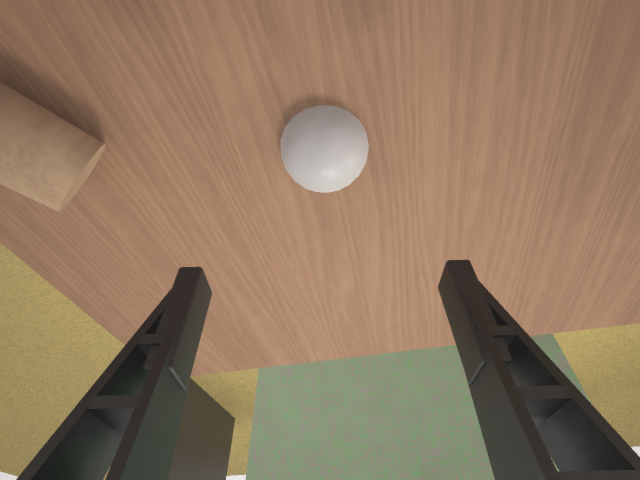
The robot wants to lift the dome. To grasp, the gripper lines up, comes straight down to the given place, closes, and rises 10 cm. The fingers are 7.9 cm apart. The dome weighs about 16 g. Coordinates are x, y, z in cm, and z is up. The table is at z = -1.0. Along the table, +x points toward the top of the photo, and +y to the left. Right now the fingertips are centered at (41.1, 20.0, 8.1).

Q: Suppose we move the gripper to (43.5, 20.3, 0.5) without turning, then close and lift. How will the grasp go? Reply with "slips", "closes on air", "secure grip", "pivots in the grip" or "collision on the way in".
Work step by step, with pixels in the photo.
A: Open fingertips: (226, 112) and (403, 107)
Their height above the table: 1.5 cm
Way in: clear.
Between the pads: nothing. They close 0.4 cm to the side of it.
Answer: closes on air

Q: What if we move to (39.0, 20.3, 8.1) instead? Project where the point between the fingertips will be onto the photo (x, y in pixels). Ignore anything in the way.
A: (316, 311)

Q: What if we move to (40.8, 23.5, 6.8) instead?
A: (230, 254)

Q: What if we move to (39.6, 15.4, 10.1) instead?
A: (468, 350)

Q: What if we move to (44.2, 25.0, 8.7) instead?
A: (137, 220)
